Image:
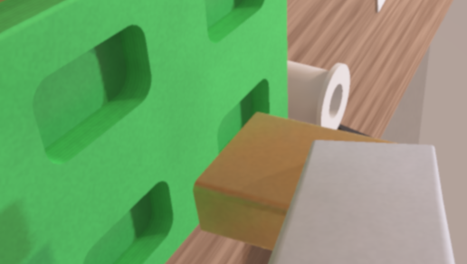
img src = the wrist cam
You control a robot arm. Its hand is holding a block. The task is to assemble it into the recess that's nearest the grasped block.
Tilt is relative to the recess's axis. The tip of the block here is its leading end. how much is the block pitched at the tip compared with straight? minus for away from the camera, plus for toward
-1.7°
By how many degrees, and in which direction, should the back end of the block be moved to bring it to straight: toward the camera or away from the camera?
1.7°, away from the camera
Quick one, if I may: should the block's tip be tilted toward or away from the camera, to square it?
Toward
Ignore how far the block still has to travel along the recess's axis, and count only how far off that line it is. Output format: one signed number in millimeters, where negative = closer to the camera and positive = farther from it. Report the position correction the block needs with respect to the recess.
-5.0
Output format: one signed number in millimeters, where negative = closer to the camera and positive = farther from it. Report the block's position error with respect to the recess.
5.0
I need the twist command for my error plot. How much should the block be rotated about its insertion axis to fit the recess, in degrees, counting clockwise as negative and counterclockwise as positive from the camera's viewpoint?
-1.9°
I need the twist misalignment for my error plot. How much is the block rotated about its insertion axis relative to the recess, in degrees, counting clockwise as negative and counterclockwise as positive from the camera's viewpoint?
1.9°
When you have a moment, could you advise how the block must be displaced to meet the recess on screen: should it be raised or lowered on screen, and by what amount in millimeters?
Raised, 6.0 mm
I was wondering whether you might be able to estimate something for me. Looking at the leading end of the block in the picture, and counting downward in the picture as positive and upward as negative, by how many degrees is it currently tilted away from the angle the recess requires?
+2.0°
